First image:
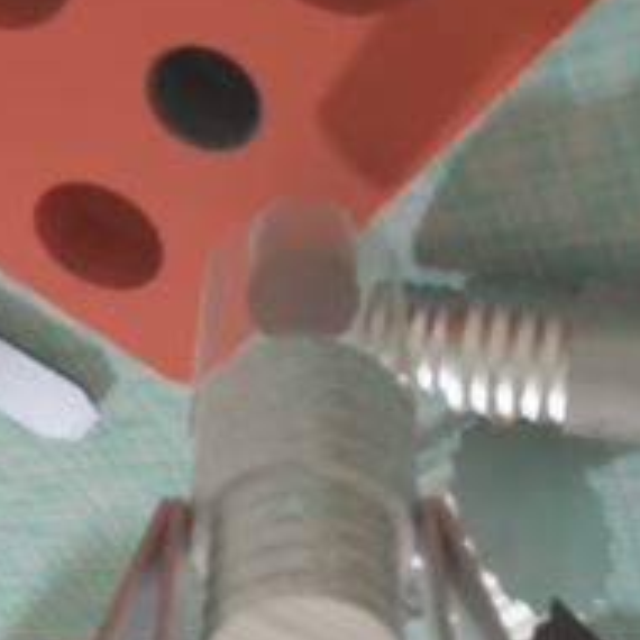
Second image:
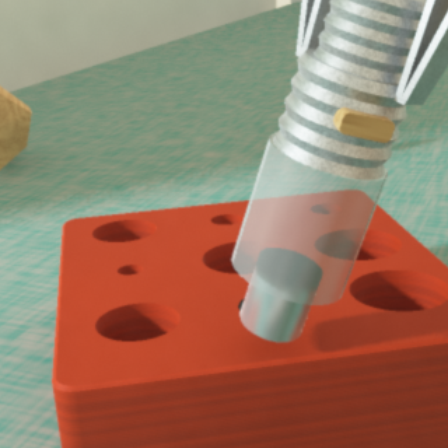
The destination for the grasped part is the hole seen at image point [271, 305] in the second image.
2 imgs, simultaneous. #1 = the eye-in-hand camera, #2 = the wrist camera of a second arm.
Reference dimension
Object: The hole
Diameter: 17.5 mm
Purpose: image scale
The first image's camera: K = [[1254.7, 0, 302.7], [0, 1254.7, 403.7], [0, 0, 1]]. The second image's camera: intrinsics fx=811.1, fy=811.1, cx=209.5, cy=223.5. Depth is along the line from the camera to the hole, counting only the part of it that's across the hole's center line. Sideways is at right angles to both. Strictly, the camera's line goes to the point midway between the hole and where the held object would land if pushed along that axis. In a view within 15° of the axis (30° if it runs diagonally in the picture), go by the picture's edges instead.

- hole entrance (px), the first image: [203, 99]
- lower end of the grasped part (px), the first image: [303, 238]
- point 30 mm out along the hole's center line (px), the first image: [135, 221]
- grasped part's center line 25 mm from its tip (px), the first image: [303, 324]
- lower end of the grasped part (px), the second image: [270, 324]
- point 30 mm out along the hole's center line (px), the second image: [267, 208]
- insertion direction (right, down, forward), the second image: [0.06, 0.94, 0.34]
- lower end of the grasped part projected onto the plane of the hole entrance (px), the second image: [270, 346]
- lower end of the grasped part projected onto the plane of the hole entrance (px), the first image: [313, 212]
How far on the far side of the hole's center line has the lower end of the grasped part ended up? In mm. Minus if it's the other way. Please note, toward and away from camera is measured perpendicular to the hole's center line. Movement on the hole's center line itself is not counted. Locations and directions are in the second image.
-25.5
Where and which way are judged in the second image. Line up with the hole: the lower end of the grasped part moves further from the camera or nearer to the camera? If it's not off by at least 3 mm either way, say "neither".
further
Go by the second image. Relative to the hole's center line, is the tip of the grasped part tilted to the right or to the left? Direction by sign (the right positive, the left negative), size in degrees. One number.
-19
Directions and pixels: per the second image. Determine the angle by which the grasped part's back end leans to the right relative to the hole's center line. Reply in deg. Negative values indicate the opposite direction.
19
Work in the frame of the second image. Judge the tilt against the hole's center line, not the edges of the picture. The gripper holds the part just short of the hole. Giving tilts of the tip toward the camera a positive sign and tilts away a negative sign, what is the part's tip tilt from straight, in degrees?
-3°
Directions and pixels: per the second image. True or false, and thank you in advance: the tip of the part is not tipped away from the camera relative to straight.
False
